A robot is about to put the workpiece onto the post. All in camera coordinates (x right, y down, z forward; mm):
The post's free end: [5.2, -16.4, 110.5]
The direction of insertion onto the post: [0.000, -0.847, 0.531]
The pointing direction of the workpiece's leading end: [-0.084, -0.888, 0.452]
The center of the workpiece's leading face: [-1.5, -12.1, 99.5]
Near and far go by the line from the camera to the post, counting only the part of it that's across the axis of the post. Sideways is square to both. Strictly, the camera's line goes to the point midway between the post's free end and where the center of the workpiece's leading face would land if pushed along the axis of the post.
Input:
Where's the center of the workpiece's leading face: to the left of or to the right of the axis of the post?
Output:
left

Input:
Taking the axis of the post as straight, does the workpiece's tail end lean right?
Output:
yes

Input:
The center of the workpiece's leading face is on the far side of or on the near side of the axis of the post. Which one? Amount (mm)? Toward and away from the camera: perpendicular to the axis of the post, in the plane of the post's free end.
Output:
7 mm to the near side

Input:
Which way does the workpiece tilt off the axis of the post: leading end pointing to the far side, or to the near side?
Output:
near side
